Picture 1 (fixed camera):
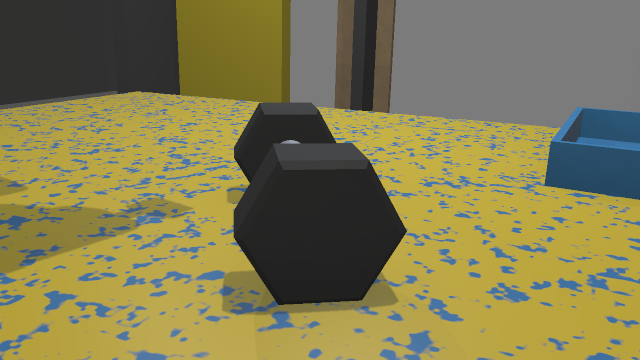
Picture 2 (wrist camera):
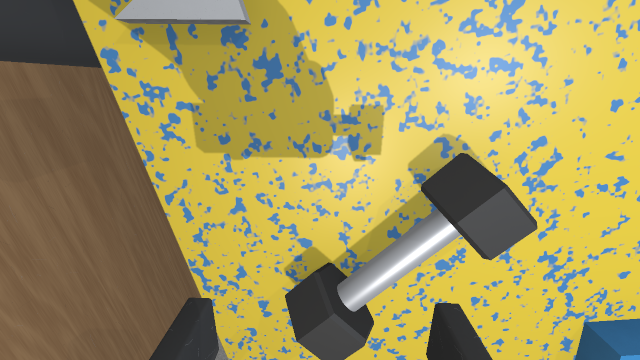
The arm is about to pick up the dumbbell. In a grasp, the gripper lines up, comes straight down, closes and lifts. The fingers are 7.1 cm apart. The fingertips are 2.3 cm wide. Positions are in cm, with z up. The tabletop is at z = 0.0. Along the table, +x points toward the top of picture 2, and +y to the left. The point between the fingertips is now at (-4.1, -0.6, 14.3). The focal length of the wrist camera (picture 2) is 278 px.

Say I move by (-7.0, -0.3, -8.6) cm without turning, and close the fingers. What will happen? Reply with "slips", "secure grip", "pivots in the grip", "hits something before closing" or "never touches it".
slips

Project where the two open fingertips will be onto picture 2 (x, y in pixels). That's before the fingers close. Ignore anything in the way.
(277, 302) and (378, 304)
